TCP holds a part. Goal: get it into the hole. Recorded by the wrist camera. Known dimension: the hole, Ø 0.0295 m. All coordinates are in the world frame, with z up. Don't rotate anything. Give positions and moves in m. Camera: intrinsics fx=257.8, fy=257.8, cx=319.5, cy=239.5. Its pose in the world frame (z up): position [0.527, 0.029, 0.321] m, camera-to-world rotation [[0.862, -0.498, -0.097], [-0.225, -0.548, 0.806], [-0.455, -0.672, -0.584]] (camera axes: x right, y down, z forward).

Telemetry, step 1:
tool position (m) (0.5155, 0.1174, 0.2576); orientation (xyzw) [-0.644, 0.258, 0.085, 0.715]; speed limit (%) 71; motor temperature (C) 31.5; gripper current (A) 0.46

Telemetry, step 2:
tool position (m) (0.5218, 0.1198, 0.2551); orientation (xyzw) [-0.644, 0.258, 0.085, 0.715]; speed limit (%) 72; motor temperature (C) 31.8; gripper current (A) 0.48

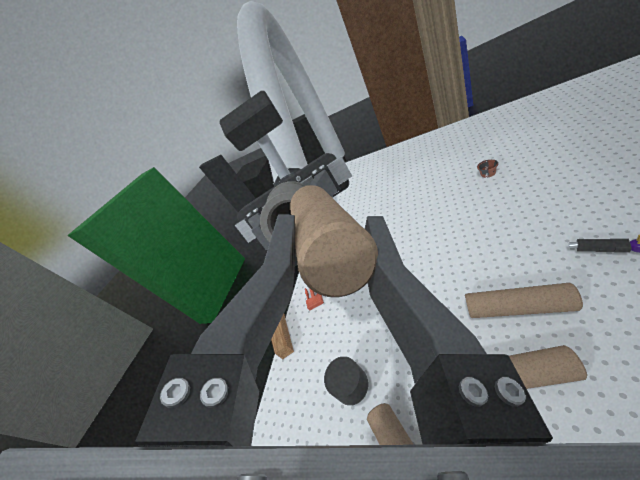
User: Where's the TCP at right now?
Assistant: (0.5218, 0.1198, 0.2551)

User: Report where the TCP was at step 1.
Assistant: (0.5155, 0.1174, 0.2576)
